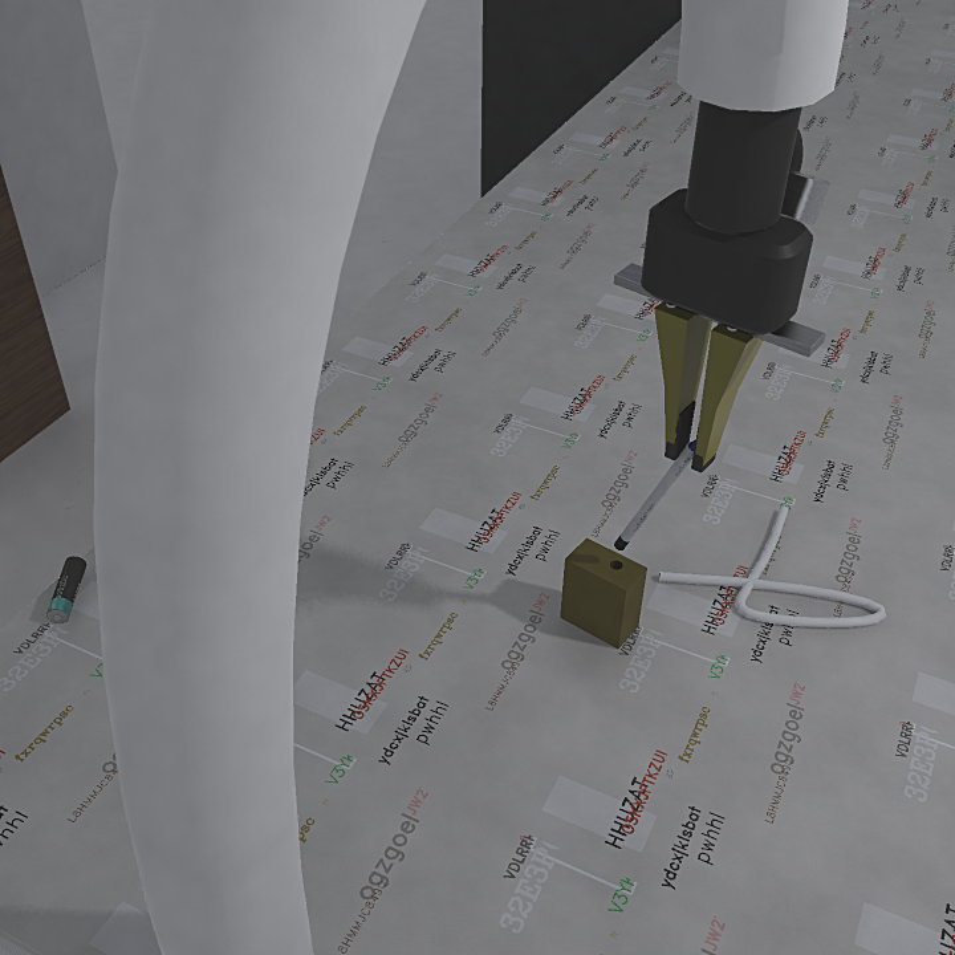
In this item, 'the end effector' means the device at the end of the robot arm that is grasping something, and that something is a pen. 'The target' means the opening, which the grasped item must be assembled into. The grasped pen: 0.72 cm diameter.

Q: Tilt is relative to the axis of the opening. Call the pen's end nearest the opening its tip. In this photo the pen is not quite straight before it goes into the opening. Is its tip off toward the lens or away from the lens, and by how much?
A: Away from the lens, 9°
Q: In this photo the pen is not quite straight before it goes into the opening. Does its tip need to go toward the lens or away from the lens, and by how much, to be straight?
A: Toward the lens, 9°
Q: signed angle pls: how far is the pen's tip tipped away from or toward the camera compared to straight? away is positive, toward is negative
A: +9°
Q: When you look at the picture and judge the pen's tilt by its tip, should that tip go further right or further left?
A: The tip should go further right.
